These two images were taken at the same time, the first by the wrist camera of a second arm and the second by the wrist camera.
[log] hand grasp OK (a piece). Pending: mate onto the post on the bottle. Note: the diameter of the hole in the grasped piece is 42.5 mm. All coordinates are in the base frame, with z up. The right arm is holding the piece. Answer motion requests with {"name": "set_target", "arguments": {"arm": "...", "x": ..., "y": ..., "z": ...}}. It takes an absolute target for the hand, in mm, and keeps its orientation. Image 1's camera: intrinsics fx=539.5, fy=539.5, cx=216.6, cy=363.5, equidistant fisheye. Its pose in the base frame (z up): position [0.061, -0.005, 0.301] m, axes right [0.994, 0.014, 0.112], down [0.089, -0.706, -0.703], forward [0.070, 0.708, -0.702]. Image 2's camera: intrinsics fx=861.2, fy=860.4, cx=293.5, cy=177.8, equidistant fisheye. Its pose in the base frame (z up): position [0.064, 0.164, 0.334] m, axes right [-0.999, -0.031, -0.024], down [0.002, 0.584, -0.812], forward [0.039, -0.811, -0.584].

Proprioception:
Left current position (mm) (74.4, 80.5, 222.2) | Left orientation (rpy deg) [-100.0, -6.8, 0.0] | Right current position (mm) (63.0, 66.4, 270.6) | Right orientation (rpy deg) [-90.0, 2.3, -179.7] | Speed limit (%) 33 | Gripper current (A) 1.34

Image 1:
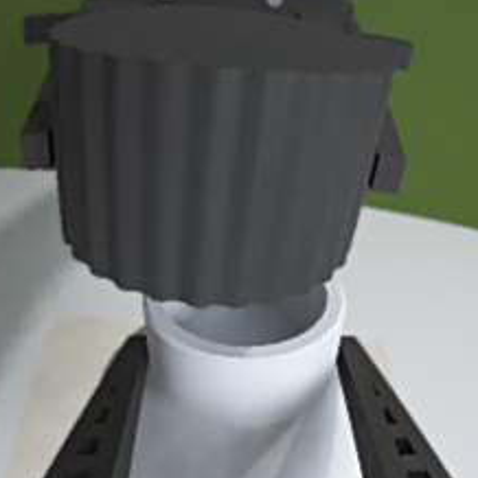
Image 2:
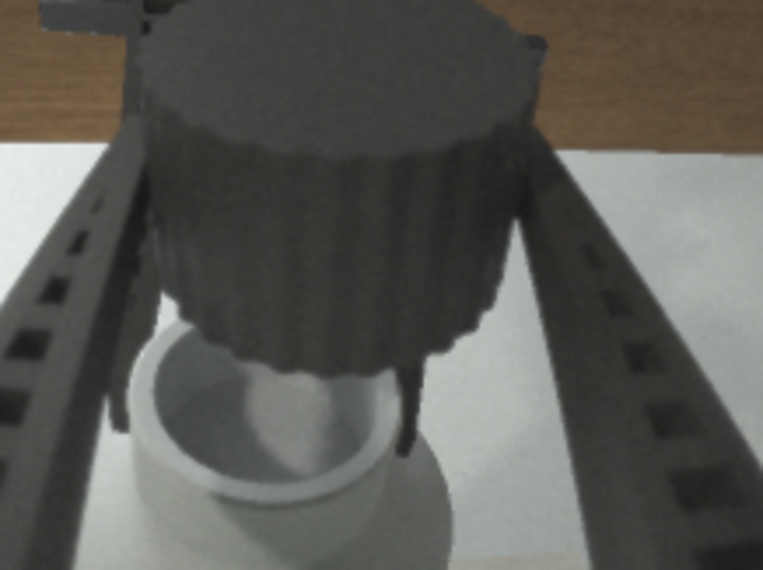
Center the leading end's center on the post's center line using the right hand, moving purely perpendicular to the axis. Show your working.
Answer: Now at (63.0, 66.4, 270.6)
Move by (6.8, 8.2, 0.8)
x: 63.0 + 6.8 = 69.8
y: 66.4 + 8.2 = 74.6
z: 270.6 + 0.8 = 271.4
Answer: {"name": "set_target", "arguments": {"arm": "right", "x": 69.8, "y": 74.6, "z": 271.4}}
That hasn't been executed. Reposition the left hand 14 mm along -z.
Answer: {"name": "set_target", "arguments": {"arm": "left", "x": 74.4, "y": 80.5, "z": 208.2}}
